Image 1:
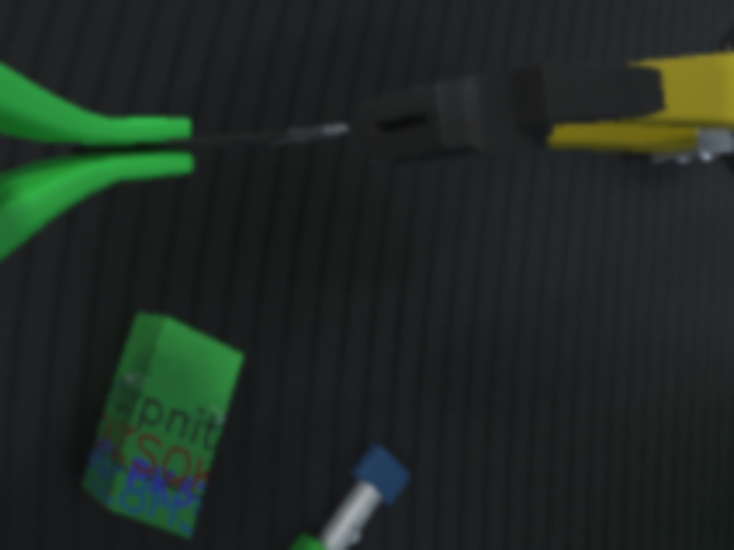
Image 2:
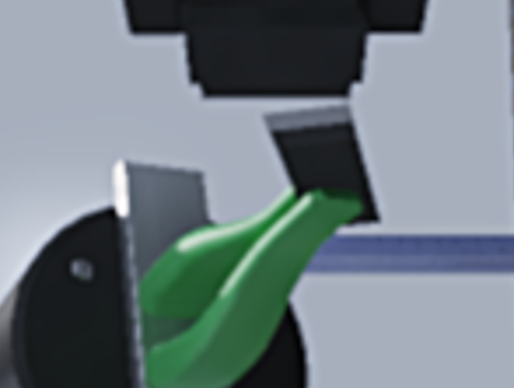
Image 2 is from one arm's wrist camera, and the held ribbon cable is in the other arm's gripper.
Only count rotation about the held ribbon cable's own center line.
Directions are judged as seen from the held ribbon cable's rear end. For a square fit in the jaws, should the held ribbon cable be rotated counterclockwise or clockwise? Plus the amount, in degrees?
7° clockwise
